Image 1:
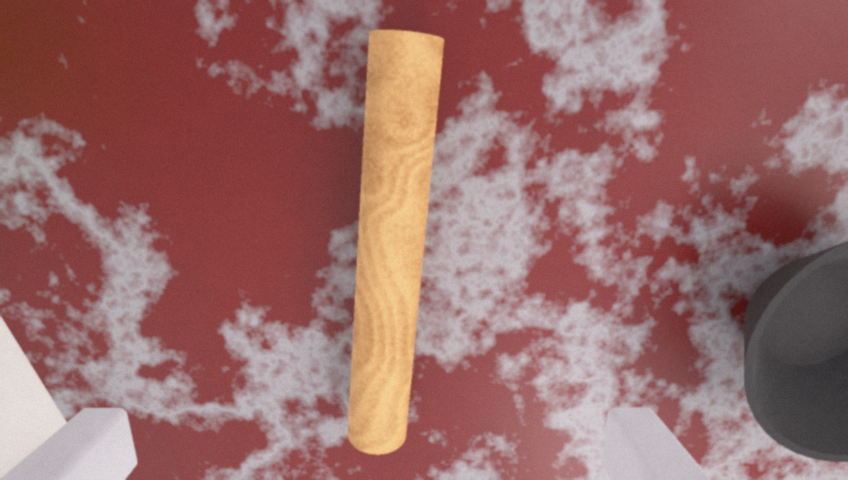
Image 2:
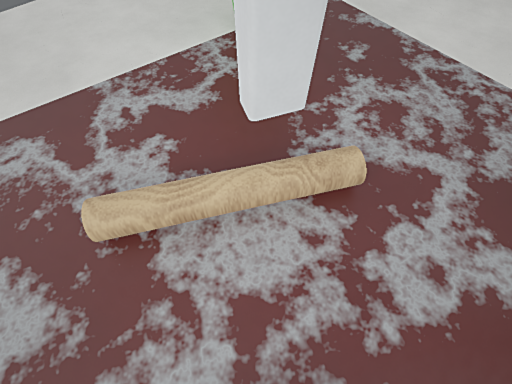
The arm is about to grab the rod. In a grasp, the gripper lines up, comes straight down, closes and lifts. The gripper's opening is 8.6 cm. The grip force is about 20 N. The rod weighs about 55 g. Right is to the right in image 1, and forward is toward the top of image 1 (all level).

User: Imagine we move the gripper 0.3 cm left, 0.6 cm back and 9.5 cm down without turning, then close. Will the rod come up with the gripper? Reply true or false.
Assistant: false
